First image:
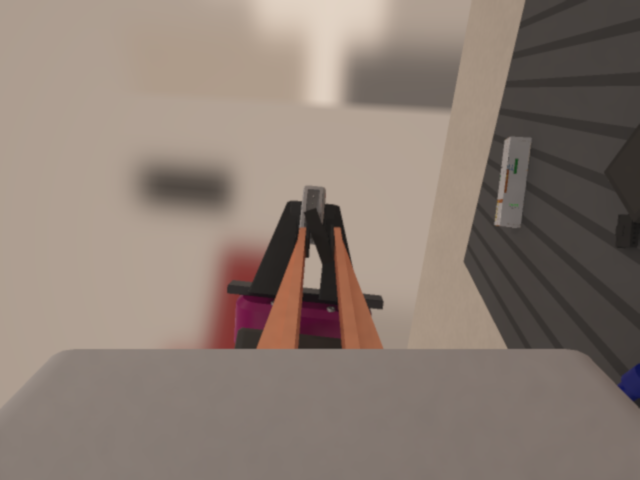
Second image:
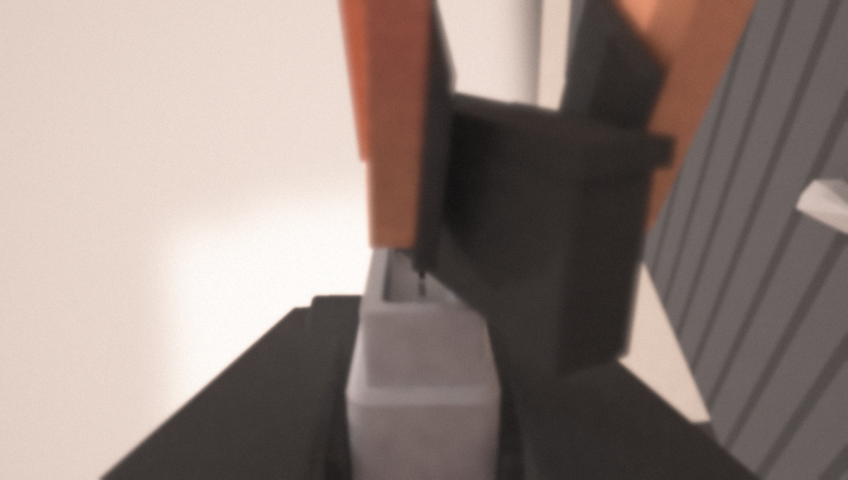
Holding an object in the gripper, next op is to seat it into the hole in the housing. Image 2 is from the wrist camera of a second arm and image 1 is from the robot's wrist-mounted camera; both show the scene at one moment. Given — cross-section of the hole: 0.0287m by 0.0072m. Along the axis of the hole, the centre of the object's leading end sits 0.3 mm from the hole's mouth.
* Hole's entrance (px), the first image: (311, 214)
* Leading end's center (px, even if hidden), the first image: (319, 236)
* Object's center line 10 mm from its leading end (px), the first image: (319, 236)
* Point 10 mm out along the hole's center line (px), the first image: (310, 212)
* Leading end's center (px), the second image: (487, 291)
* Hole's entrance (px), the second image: (421, 244)
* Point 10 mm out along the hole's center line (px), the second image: (420, 152)
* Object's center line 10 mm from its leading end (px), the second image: (493, 180)
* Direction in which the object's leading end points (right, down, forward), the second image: [-0.01, 0.94, 0.33]
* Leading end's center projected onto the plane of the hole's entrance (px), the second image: (487, 293)
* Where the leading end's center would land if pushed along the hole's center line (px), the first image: (319, 236)
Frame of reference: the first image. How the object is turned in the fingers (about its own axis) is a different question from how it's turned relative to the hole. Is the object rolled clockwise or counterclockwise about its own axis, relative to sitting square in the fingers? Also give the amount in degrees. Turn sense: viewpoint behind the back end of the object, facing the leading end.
20° counterclockwise
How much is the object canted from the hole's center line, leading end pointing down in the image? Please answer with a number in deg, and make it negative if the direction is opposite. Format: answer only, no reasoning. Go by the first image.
0
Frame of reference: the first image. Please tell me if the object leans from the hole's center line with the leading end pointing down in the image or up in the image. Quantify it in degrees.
0°
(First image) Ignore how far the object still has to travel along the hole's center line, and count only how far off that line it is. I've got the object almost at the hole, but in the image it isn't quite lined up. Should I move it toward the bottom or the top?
top
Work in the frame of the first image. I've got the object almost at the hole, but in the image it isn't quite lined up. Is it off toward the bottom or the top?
bottom
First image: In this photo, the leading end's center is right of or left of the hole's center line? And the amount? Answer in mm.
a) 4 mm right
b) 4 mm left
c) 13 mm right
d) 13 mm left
a
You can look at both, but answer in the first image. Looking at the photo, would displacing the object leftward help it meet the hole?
Yes
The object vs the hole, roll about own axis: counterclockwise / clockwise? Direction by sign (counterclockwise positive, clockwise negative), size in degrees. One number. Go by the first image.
25
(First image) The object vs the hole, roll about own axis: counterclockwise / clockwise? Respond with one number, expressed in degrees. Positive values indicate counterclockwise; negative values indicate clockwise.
25
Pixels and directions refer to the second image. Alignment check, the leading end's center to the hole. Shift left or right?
Left
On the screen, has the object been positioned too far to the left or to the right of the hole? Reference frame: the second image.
It has been positioned too far to the right.
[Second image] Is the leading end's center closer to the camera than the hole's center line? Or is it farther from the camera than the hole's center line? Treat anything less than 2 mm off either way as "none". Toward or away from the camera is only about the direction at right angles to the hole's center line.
Closer
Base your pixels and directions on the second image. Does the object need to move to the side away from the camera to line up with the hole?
Yes
